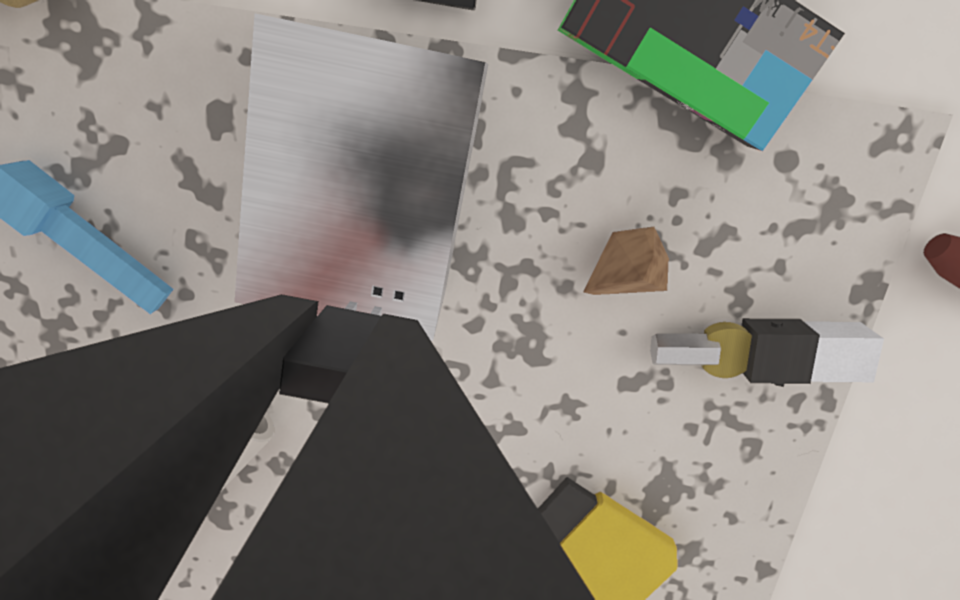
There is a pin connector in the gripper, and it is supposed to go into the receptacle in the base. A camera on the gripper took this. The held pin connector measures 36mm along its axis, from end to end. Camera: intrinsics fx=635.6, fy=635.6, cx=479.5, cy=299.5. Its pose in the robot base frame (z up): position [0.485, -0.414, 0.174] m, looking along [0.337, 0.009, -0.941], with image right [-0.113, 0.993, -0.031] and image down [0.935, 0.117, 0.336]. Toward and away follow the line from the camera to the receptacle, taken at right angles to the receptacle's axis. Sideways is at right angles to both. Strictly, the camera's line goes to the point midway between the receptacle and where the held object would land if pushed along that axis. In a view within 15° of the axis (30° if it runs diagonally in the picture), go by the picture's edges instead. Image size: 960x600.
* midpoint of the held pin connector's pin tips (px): (365, 307)
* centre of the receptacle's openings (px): (387, 293)
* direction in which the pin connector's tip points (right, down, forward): [0.02, -0.30, 0.95]
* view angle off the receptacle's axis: 22°
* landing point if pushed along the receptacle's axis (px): (382, 278)

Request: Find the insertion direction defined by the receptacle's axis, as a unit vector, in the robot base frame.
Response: [0.00, 0.00, -1.00]

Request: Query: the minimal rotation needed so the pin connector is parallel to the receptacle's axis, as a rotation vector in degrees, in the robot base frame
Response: [0, 2, 0]

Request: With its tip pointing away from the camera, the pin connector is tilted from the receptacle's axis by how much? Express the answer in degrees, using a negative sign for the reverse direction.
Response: 2

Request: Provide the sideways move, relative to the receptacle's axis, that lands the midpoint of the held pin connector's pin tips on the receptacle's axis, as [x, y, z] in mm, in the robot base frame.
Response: [3.7, 1.5, 0.0]

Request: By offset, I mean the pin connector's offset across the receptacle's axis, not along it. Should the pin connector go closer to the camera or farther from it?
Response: Farther

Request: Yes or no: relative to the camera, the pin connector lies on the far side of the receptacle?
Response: No

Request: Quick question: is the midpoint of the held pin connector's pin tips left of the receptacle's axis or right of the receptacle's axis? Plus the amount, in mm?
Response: left, 3 mm
